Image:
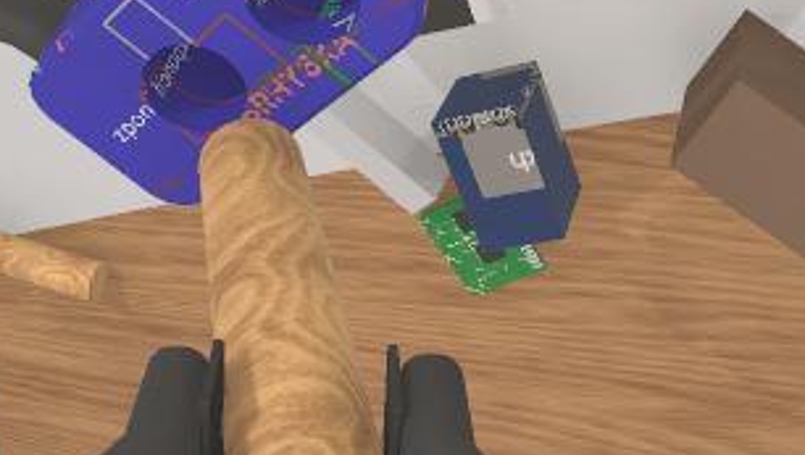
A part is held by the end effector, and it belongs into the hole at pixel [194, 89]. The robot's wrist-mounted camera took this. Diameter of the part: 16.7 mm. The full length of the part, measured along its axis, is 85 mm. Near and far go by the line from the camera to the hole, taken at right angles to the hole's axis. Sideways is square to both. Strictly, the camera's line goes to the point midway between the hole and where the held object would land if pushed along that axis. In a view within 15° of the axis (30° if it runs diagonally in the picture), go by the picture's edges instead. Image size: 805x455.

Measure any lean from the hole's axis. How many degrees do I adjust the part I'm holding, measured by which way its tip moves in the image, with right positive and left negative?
11°

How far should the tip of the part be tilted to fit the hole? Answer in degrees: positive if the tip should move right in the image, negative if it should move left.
+11°

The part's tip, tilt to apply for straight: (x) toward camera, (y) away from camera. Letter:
x

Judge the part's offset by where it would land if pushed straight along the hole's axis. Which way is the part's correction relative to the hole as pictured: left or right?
Left

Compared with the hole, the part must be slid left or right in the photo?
Left

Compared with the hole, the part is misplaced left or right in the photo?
Right

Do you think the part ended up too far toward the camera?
No
